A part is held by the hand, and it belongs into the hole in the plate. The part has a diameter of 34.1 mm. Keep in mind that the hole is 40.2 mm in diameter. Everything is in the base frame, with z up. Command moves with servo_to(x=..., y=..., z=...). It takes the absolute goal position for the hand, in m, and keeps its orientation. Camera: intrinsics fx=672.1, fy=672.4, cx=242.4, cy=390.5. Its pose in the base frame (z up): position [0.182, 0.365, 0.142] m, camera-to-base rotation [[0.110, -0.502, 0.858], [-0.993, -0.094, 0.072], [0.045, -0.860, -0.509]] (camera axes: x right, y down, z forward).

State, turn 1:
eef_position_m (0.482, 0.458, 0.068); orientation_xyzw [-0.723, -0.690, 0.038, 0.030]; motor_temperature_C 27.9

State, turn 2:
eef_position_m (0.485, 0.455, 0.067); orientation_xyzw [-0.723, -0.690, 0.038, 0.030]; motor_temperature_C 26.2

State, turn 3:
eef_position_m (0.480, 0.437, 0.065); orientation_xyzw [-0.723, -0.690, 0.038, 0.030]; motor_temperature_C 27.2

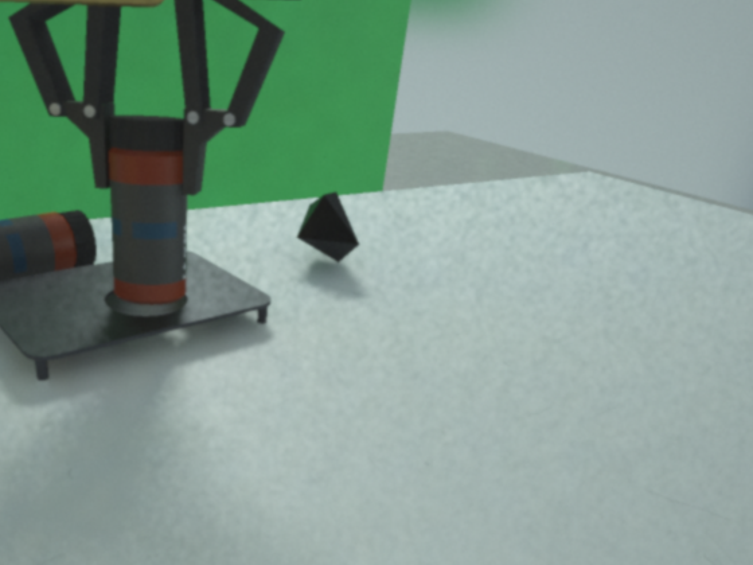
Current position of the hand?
(0.480, 0.437, 0.065)
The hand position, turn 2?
(0.485, 0.455, 0.067)
